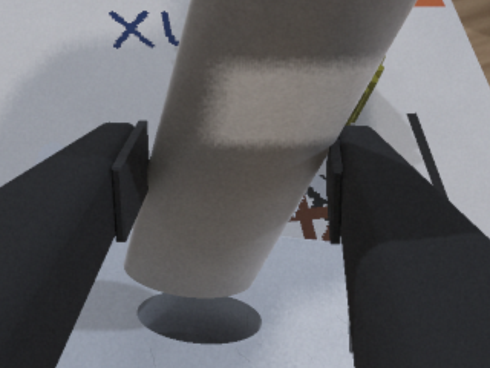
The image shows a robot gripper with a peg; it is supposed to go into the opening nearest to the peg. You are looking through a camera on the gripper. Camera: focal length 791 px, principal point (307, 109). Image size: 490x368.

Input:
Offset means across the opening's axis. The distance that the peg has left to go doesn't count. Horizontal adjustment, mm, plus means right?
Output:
5.8 mm
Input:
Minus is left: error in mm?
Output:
-5.8 mm
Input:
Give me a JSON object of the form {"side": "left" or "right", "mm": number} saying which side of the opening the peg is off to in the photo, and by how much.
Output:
{"side": "left", "mm": 5.8}
